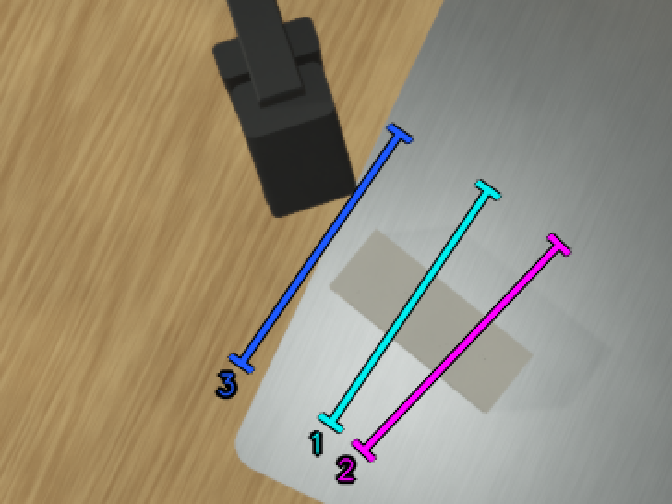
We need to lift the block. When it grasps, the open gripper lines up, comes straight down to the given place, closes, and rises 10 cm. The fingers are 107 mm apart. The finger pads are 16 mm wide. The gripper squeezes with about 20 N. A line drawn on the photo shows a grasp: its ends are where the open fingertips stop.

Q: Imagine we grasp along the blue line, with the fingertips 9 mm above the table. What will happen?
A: The fingers miss it, and close on air.
